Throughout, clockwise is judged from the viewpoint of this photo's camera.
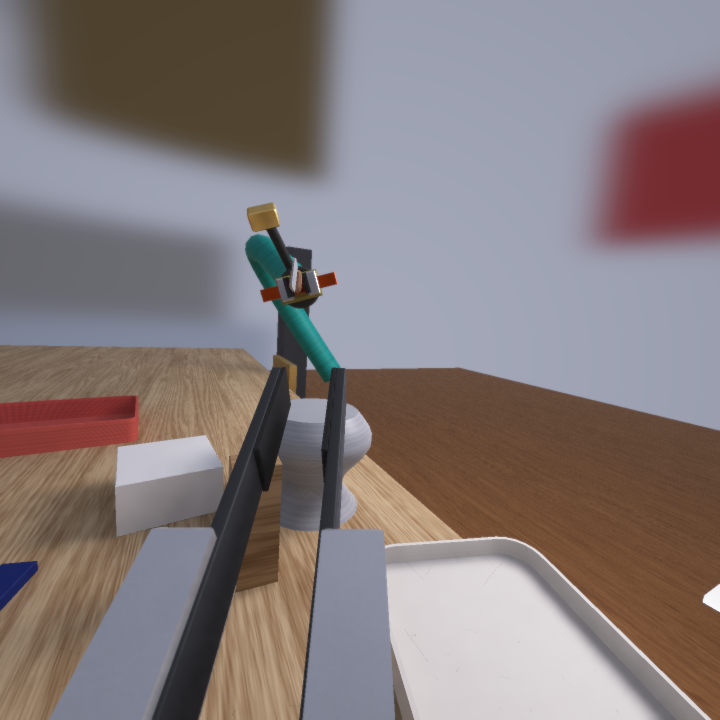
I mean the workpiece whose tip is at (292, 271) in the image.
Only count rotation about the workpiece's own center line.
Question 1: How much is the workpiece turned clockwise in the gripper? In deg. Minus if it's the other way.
22
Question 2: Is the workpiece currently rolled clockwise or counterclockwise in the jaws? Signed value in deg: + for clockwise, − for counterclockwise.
22
